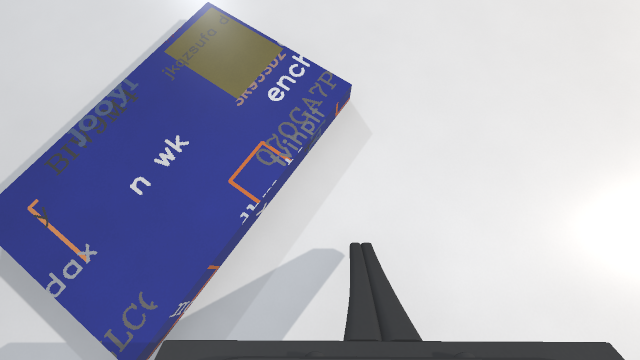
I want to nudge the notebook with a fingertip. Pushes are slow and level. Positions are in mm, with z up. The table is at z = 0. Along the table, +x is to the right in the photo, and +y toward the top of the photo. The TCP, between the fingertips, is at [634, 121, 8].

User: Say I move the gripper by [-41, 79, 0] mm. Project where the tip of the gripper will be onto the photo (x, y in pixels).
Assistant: [270, 82]

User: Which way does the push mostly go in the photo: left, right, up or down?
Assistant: up

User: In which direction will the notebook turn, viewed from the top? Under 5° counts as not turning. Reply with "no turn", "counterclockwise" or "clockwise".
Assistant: counterclockwise

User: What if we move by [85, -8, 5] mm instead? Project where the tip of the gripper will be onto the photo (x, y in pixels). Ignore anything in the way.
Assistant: [587, 266]
